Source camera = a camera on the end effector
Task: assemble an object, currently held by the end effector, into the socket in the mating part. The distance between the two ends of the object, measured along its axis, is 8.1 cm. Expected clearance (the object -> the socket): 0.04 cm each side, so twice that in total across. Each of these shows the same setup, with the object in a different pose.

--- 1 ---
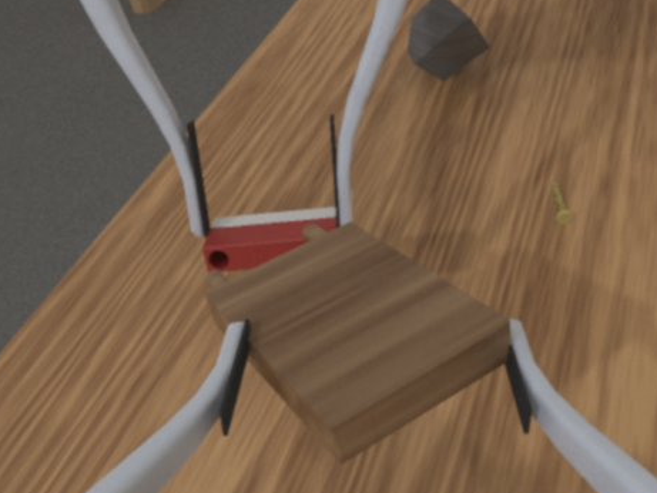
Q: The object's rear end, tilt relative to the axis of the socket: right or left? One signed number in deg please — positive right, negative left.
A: +30
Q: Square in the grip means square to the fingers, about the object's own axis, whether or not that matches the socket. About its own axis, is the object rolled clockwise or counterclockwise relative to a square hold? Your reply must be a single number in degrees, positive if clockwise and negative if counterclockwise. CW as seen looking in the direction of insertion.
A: -12
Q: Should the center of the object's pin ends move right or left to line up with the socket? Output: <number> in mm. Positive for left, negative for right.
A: -2
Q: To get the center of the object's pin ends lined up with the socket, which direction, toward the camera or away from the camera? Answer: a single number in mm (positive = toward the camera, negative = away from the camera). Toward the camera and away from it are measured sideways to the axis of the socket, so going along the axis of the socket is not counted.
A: -5
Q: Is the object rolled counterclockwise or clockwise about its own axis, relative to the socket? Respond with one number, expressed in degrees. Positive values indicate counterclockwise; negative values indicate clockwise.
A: +7
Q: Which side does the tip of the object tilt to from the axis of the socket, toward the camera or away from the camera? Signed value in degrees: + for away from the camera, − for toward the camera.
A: +13
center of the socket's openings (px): x=270, y=255
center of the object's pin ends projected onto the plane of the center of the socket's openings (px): x=266, y=239
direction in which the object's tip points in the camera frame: [-0.53, -0.43, 0.73]

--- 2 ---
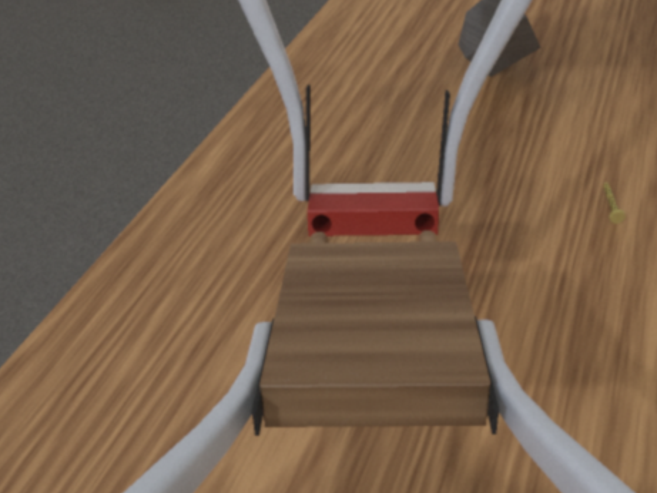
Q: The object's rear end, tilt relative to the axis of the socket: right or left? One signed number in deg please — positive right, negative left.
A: 0
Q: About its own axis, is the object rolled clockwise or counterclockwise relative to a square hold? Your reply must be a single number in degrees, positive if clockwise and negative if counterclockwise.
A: 0
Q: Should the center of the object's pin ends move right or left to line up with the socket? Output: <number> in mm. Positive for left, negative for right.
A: 0
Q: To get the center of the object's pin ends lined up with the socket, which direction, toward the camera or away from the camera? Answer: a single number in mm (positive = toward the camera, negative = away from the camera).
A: 0
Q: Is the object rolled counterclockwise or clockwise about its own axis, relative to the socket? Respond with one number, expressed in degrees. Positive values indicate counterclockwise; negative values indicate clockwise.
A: 0
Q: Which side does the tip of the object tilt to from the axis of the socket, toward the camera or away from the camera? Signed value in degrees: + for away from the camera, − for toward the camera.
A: 0
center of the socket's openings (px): x=373, y=223
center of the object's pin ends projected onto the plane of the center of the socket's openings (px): x=373, y=223
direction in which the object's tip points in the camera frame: [0.01, -0.53, 0.84]

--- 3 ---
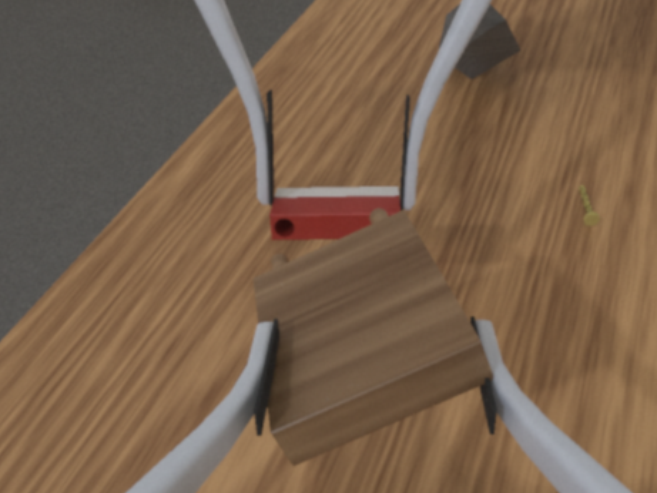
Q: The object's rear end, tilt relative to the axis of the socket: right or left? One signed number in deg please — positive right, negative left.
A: +11
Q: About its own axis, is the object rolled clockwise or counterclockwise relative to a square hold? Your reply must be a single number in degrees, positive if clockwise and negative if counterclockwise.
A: -21
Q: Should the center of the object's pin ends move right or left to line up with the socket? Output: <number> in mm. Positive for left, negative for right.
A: -2
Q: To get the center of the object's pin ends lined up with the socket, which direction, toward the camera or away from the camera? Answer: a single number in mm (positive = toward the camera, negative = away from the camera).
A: -2
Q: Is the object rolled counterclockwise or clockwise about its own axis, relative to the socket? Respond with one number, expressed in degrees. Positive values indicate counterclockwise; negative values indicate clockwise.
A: +21
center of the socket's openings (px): x=335, y=227
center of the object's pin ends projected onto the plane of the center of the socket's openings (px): x=330, y=220
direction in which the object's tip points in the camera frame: [-0.17, -0.53, 0.83]

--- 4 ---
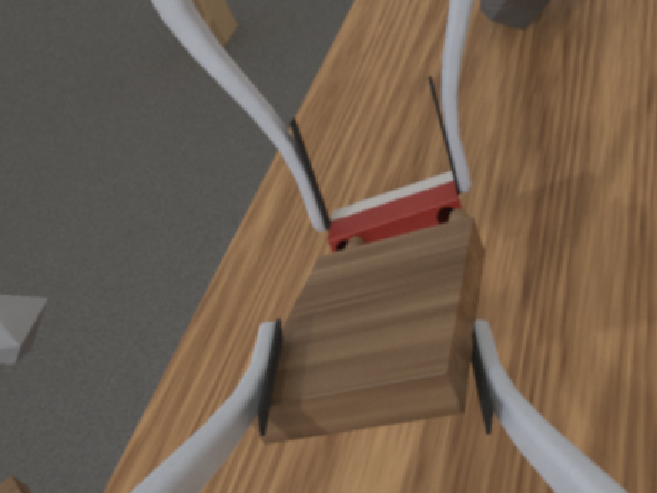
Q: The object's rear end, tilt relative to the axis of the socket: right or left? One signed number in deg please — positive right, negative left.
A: -9
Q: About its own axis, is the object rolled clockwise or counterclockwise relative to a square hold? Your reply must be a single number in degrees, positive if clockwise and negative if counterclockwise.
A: -21
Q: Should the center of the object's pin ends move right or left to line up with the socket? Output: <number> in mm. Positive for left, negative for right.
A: +3
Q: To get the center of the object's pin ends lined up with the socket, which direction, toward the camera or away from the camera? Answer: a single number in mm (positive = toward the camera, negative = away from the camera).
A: -2
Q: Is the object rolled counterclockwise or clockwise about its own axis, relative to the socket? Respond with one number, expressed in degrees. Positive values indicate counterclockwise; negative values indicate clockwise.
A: +1
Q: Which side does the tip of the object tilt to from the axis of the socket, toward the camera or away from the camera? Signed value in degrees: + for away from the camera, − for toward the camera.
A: -3
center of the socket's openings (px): x=395, y=233
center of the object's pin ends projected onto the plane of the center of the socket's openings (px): x=406, y=226
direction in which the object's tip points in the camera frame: [0.20, -0.57, 0.79]

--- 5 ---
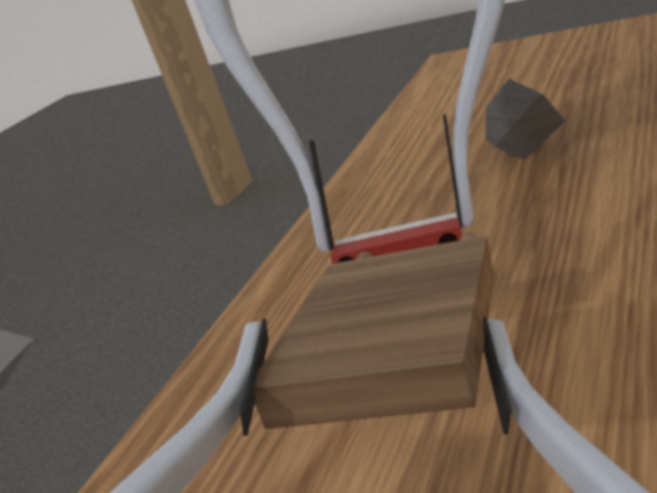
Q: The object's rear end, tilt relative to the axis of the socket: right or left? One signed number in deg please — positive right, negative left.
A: -9
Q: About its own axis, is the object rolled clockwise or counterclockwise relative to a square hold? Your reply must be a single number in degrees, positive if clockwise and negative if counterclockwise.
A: -15
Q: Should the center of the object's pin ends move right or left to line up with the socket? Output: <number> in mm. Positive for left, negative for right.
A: +6
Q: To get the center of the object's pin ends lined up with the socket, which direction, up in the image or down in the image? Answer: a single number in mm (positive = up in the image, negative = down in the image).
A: -3
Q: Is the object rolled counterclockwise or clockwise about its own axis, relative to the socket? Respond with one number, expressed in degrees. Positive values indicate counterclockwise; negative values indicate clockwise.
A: +1
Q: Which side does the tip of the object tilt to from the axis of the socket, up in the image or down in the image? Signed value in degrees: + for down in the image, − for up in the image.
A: -9
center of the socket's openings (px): x=397, y=254
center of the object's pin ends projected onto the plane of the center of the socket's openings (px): x=416, y=246
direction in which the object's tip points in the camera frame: [0.22, -0.47, 0.85]

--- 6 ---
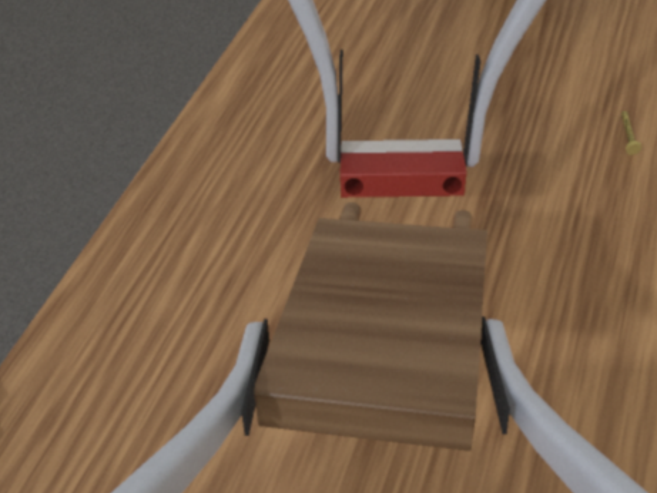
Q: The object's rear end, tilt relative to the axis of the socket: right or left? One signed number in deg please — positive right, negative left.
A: -9
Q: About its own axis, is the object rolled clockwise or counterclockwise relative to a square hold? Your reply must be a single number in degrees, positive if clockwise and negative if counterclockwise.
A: 0
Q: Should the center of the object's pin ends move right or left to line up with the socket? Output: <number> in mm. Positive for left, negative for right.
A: +1
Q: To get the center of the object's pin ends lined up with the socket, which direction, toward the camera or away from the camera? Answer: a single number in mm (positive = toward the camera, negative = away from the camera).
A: -8
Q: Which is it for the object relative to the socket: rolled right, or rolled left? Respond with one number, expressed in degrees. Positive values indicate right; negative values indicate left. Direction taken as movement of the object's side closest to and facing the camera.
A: 0
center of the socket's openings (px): x=402, y=185
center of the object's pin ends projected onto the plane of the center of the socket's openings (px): x=403, y=164
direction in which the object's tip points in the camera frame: [0.17, -0.66, 0.73]

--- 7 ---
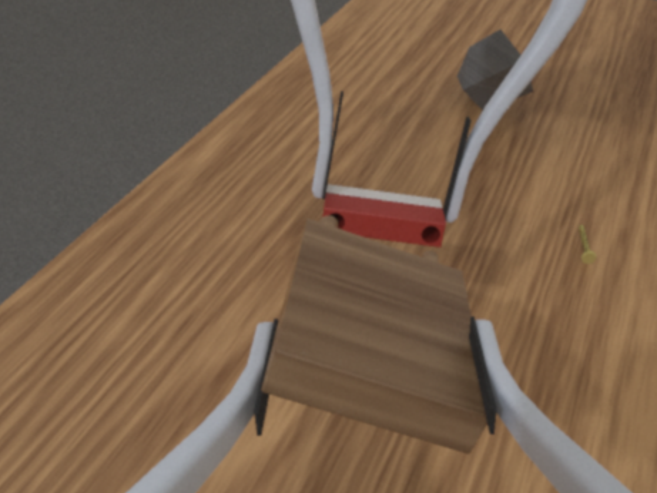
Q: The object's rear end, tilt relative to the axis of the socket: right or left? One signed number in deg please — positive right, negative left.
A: -1
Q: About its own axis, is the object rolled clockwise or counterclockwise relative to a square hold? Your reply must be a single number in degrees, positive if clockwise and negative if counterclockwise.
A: +21
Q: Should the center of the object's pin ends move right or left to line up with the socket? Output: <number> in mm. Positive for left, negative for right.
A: -1
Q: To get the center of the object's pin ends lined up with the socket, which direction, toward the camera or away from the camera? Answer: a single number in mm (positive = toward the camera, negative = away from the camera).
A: -6
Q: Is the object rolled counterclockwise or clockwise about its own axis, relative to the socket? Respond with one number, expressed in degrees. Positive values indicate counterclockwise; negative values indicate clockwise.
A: -12
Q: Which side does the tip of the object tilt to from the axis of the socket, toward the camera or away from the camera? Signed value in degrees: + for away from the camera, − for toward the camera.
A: 0
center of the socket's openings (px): x=383, y=228
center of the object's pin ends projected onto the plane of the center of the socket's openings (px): x=378, y=210
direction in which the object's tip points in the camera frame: [0.03, -0.52, 0.85]

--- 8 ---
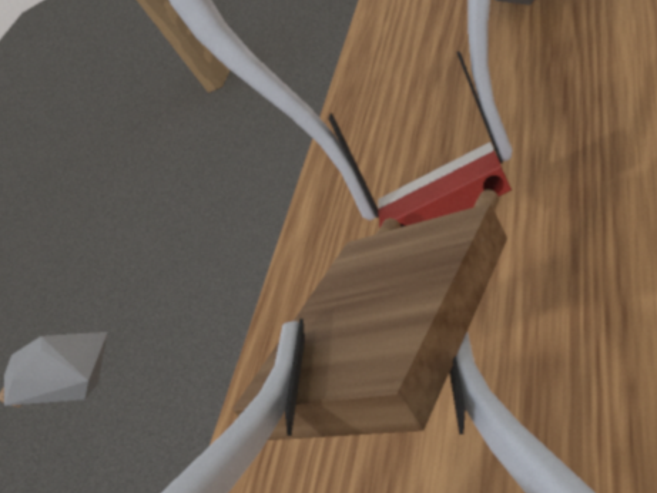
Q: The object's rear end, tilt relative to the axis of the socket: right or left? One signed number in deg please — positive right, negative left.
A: -24
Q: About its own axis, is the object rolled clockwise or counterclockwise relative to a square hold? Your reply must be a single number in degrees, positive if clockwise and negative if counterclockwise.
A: -30
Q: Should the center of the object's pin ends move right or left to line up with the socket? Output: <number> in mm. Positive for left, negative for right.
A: -2
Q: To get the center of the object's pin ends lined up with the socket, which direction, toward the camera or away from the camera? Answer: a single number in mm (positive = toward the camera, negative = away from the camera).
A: -6
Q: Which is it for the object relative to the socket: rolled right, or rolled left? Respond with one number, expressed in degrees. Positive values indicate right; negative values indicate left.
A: 0
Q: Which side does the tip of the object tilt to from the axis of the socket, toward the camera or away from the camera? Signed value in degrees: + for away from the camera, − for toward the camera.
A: -6
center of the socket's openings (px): x=444, y=209
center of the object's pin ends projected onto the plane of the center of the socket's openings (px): x=434, y=192
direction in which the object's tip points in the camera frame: [0.39, -0.66, 0.65]
